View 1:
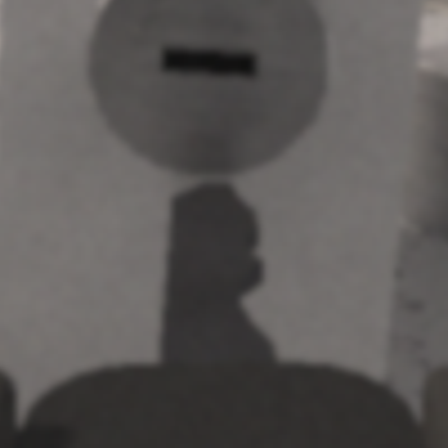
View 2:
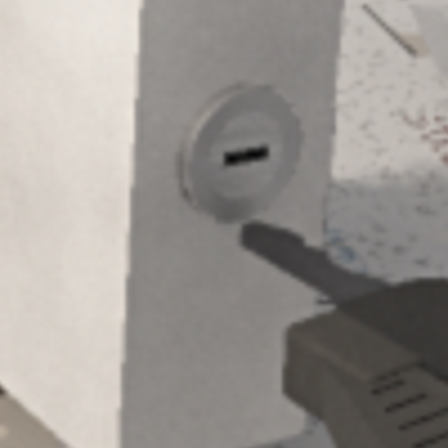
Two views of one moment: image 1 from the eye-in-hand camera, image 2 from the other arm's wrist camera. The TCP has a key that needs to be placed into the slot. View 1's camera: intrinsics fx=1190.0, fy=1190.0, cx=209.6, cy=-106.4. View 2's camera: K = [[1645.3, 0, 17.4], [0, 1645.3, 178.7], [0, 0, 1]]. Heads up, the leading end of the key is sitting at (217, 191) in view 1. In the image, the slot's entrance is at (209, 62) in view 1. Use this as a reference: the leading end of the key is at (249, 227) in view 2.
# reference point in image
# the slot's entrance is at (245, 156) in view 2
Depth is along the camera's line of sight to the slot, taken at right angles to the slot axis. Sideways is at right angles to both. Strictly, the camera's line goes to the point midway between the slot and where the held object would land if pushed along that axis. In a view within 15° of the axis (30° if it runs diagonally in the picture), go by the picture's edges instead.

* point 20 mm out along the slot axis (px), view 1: (208, 149)
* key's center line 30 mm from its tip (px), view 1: (219, 386)
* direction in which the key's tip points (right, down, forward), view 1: [0.00, -0.17, 0.98]
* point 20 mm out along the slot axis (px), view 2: (330, 199)
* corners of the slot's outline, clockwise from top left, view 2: (223, 153), (269, 144), (267, 159), (222, 167)
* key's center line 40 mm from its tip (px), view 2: (427, 328)
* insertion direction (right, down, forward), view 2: [-0.49, -0.32, 0.81]
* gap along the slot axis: 0.1 mm
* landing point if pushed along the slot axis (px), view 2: (248, 226)
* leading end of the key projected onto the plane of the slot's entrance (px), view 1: (217, 190)
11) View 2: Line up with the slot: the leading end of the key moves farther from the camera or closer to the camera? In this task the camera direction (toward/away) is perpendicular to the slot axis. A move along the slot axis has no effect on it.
closer
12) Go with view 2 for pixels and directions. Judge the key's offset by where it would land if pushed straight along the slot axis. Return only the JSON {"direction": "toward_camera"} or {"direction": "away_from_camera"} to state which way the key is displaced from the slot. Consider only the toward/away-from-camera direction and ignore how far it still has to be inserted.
{"direction": "away_from_camera"}
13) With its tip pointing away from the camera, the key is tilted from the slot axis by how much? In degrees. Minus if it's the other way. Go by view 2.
0
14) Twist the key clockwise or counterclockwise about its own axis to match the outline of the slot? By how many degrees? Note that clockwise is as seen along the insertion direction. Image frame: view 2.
clockwise, 5 degrees
